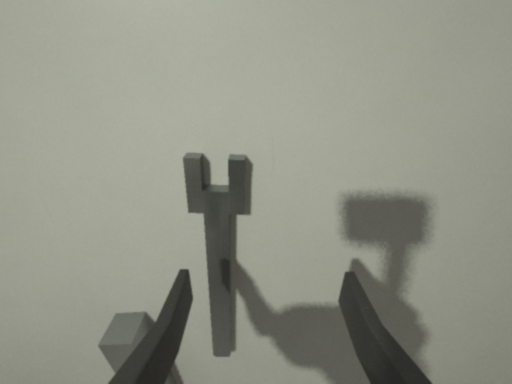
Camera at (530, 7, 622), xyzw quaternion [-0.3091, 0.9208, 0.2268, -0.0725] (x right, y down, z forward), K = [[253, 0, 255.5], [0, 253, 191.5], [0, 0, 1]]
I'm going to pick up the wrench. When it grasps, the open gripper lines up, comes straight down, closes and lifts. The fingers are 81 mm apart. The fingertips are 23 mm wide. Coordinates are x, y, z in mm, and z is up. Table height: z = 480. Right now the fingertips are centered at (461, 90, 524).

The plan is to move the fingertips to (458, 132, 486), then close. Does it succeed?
Yes

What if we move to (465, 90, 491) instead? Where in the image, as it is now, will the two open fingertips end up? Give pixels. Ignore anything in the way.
(197, 241) and (321, 243)

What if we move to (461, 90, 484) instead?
(205, 238) and (324, 240)

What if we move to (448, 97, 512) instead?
(208, 284) and (341, 286)

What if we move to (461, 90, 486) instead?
(204, 240) and (324, 242)
